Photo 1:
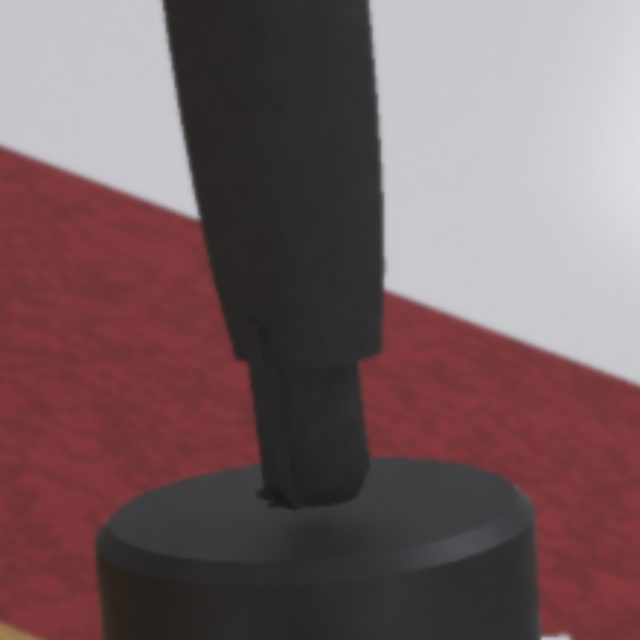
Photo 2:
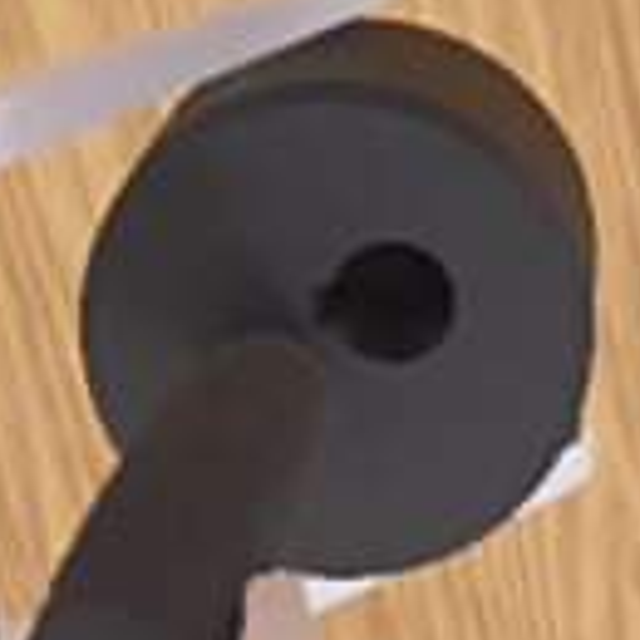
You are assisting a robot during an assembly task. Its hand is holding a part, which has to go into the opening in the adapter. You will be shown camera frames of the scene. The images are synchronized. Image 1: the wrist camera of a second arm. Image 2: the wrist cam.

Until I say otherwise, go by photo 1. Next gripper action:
Swing the part's tail end 3° to the right, pivoting on its leading end. Roll it 29° anticlockwise, as seen from its tail end. Move the part 1 mm to the left and 8 mm further from the camera. Then slide it straight in.
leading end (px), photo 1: (325, 497)
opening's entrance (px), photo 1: (308, 490)
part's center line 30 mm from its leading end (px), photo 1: (269, 46)
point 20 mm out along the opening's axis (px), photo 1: (288, 209)
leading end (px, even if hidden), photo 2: (278, 385)
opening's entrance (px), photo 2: (392, 302)
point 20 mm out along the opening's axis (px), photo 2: (365, 401)
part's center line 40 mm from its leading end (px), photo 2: (156, 596)
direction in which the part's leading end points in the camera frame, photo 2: [0.14, -0.17, 0.98]
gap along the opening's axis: 1 mm
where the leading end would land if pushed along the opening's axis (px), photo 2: (281, 378)
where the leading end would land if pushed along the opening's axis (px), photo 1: (326, 517)
